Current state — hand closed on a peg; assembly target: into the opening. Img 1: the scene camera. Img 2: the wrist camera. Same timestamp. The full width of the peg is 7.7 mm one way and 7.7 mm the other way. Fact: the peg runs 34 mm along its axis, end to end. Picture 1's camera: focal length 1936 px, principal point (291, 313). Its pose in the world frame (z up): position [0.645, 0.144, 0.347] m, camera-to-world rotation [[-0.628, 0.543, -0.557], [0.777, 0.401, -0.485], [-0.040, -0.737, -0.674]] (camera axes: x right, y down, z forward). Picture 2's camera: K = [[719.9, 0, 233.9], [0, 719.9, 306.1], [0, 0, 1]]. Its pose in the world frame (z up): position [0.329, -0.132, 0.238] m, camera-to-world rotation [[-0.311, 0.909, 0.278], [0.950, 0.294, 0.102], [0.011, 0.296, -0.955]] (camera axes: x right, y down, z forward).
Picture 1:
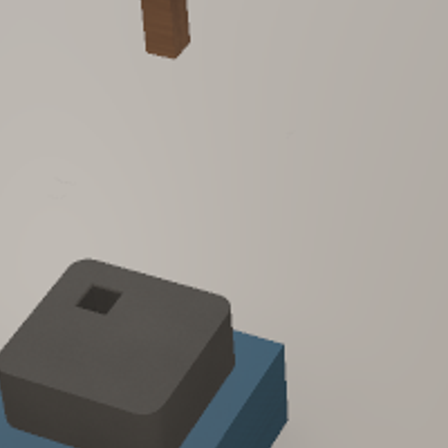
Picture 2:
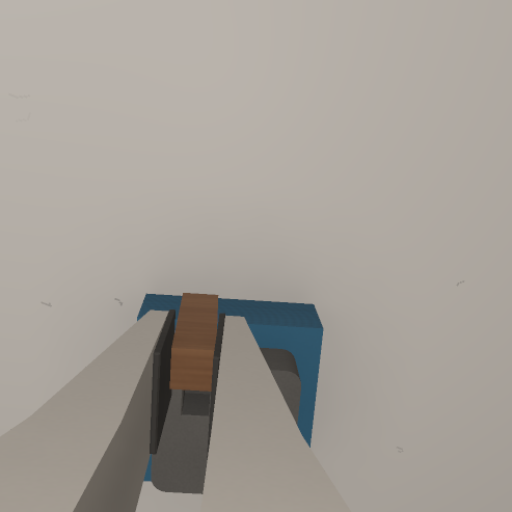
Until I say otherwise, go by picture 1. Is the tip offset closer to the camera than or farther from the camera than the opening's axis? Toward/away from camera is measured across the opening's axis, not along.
farther

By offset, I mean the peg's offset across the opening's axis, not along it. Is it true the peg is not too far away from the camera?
No

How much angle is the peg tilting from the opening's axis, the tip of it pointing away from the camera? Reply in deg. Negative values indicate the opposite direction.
0
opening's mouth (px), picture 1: (98, 299)
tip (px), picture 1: (168, 47)
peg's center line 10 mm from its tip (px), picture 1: (164, 11)
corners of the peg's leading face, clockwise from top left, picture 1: (161, 35), (190, 42), (175, 59), (146, 52)
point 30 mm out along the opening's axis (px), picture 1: (84, 199)
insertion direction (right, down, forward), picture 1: [0.04, 0.74, 0.67]
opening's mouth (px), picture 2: (196, 403)
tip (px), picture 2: (199, 310)
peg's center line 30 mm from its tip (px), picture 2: (193, 361)
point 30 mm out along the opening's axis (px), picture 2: (191, 453)
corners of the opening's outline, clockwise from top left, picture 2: (183, 390), (210, 392), (208, 416), (181, 415)
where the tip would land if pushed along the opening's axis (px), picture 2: (205, 262)
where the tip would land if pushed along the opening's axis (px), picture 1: (182, 193)
